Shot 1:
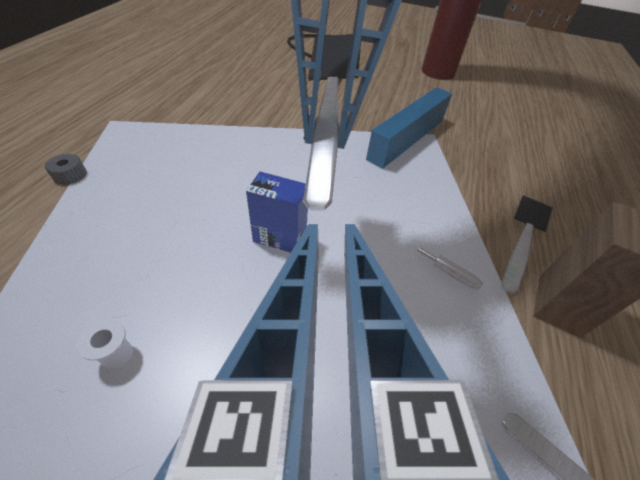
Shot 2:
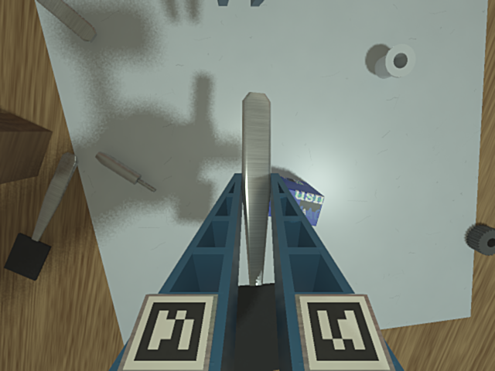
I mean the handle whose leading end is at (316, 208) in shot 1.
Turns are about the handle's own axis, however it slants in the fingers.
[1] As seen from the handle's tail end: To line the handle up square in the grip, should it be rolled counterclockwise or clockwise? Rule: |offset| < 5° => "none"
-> Counterclockwise
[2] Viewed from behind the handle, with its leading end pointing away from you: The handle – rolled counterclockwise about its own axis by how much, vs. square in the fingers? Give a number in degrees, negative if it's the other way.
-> -14
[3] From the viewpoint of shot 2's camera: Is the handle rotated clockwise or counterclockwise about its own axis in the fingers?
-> Clockwise
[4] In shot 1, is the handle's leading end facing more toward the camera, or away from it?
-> Toward
